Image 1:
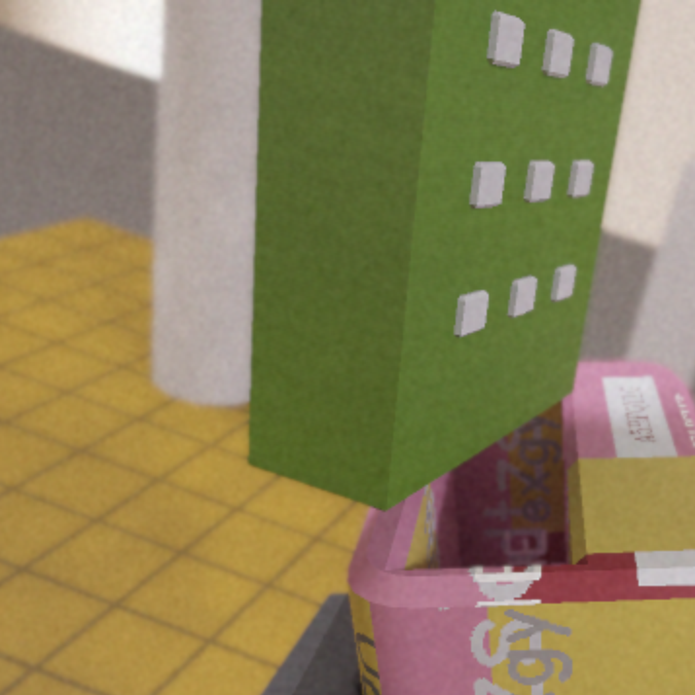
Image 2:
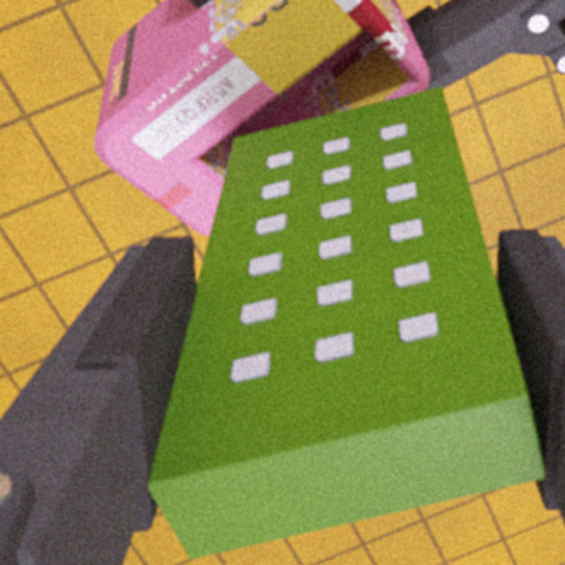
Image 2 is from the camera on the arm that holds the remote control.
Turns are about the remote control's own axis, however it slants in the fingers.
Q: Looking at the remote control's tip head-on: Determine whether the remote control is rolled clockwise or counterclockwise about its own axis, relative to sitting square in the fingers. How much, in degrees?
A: 15° clockwise
